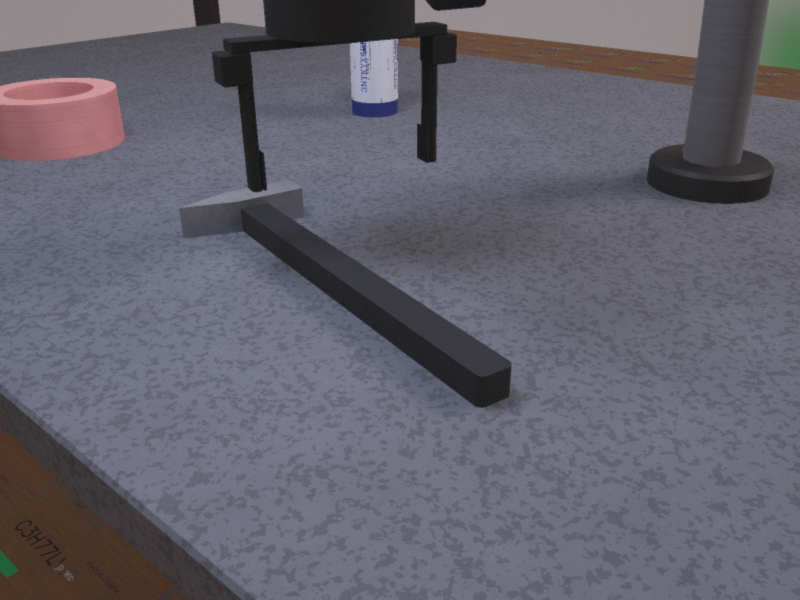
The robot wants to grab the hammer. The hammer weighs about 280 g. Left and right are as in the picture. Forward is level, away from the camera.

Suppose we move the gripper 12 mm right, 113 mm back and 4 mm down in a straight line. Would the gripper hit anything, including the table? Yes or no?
No
